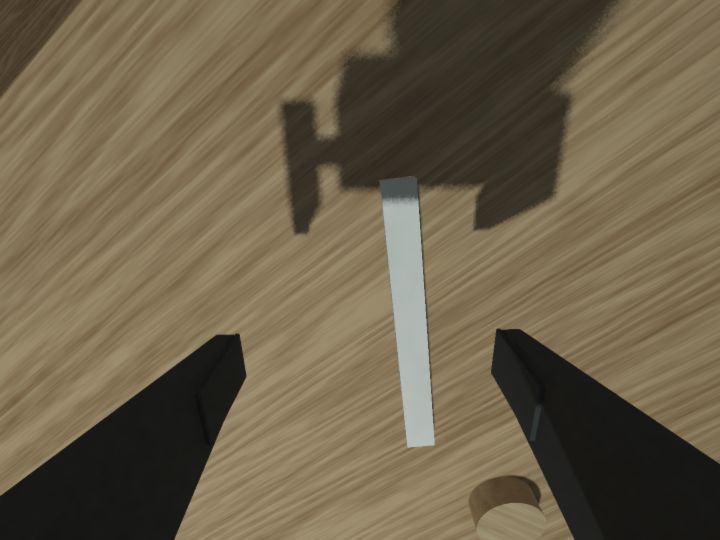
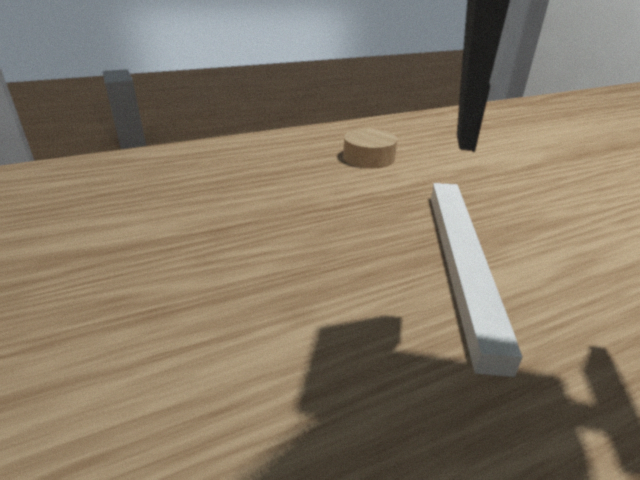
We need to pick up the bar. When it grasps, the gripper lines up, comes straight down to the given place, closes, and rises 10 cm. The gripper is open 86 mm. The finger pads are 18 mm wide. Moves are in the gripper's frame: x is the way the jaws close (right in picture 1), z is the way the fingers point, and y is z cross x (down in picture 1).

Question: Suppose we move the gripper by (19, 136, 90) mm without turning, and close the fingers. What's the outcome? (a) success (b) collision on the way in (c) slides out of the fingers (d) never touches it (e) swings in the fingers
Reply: a

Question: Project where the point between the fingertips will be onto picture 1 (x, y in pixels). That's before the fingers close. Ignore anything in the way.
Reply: (395, 442)

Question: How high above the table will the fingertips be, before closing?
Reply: 5 mm

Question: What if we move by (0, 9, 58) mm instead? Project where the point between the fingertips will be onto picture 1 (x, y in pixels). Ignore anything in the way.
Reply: (366, 303)

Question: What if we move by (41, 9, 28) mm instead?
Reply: (463, 332)

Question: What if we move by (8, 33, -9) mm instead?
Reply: (393, 445)

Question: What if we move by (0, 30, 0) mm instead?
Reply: (369, 422)

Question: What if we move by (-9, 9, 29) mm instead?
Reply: (345, 333)

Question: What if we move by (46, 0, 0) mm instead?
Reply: (502, 350)

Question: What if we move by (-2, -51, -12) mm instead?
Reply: (356, 210)

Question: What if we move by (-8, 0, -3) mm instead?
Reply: (345, 359)
